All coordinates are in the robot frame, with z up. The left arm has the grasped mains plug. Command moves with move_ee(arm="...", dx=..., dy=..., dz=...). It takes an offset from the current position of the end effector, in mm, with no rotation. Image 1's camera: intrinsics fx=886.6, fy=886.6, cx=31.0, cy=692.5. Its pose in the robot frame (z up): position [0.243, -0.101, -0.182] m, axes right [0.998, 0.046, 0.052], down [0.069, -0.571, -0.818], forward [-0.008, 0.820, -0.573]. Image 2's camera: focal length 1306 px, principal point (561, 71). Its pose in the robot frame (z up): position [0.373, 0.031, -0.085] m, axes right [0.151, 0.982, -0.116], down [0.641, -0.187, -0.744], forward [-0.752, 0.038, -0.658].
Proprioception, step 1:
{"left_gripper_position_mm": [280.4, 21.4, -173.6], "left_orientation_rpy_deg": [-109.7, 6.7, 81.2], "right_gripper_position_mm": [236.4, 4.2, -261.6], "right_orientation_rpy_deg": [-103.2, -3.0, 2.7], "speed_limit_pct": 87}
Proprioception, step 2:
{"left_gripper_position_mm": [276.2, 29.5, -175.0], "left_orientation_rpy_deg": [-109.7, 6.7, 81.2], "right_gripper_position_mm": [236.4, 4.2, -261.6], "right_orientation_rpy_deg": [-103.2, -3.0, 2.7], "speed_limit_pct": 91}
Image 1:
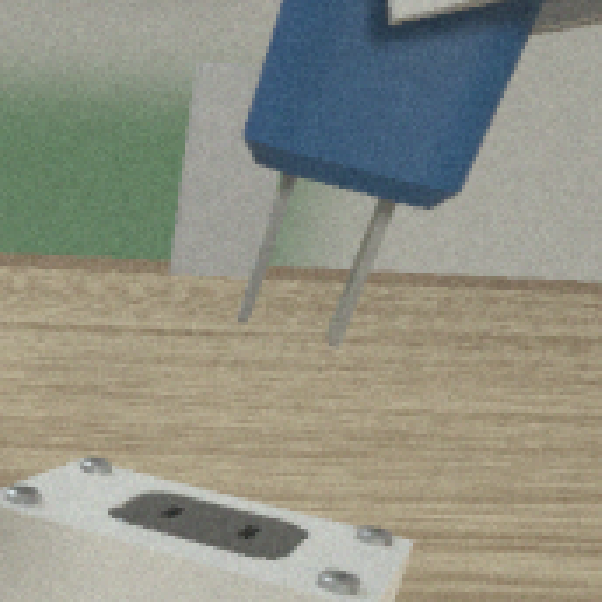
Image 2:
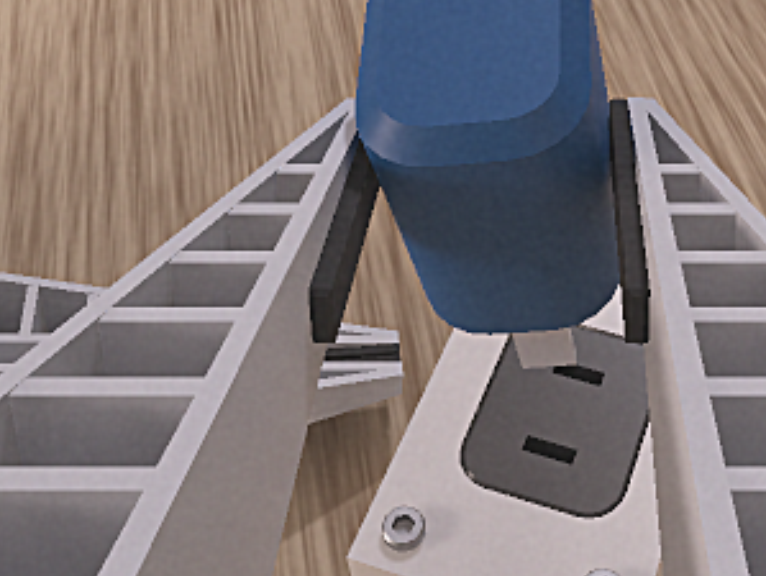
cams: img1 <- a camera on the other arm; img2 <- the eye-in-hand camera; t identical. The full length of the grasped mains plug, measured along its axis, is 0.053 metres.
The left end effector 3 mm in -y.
move_ee(arm="left", dx=0.0, dy=-3.0, dz=0.0)

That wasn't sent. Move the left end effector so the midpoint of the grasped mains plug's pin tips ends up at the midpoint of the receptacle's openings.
move_ee(arm="left", dx=-6.0, dy=-0.7, dz=-28.7)
